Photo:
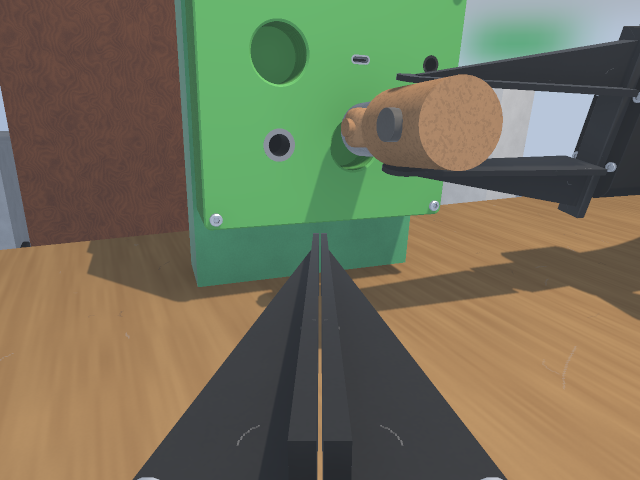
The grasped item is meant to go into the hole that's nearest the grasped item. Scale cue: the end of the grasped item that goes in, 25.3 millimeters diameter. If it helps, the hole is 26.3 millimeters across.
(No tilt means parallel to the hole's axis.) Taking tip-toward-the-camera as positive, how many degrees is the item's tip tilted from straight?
2 degrees

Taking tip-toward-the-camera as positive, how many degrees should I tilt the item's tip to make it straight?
-2 degrees

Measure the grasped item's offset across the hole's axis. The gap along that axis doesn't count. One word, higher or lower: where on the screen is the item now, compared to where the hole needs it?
higher

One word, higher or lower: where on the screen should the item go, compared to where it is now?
lower

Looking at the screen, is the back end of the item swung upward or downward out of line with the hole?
upward

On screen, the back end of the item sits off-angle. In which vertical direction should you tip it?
Down

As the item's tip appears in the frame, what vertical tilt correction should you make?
Tip tilted up

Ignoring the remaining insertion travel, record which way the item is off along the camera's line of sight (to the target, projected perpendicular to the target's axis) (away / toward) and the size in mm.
Toward, 1 mm
